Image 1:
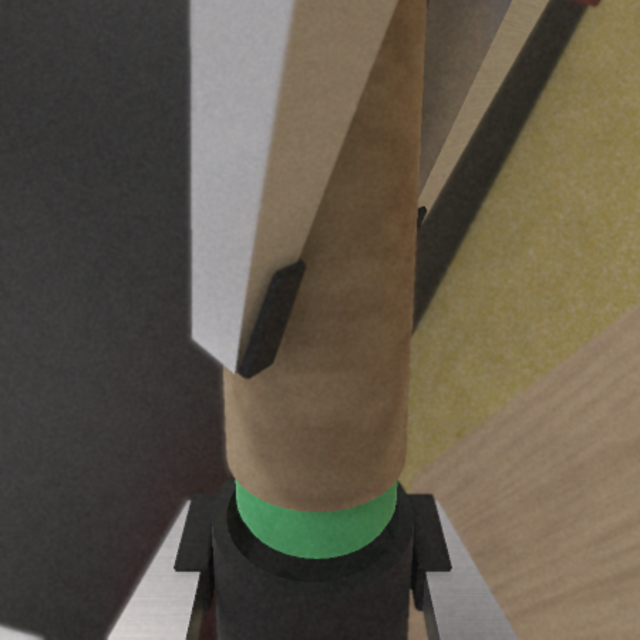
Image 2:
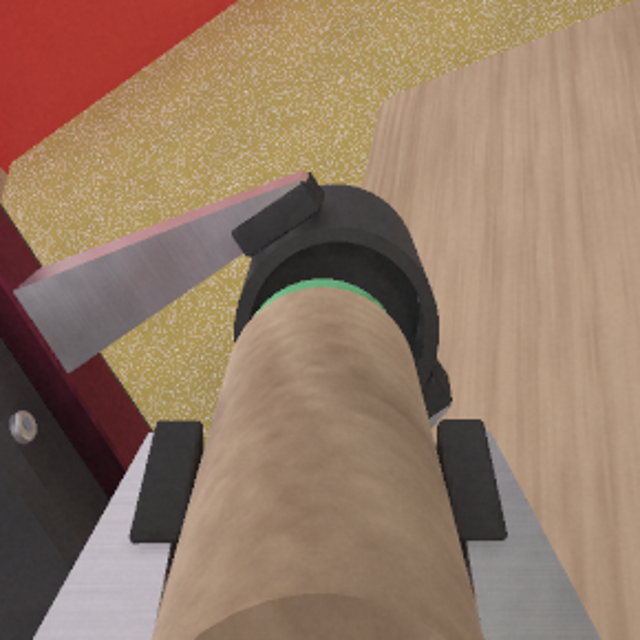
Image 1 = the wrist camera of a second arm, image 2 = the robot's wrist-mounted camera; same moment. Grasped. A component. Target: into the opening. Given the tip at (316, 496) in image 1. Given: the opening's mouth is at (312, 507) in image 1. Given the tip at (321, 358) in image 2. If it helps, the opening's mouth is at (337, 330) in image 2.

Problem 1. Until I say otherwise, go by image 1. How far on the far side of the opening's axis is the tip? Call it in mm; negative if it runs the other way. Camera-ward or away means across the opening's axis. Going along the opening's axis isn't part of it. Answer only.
-3.5
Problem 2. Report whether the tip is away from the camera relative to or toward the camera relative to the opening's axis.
toward
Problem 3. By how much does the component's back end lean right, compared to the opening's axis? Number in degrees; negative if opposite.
0
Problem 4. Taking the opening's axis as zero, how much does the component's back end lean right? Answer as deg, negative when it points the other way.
0
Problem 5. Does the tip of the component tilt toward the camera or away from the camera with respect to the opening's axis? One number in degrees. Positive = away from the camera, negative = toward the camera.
0
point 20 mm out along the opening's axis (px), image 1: (312, 404)
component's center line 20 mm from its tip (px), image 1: (316, 386)
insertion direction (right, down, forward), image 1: [0.00, 0.97, 0.24]
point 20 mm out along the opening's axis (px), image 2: (339, 381)
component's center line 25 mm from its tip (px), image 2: (320, 432)
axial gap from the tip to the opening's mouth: 5.3 mm
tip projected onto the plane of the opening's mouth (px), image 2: (321, 346)
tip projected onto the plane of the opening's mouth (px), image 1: (316, 523)
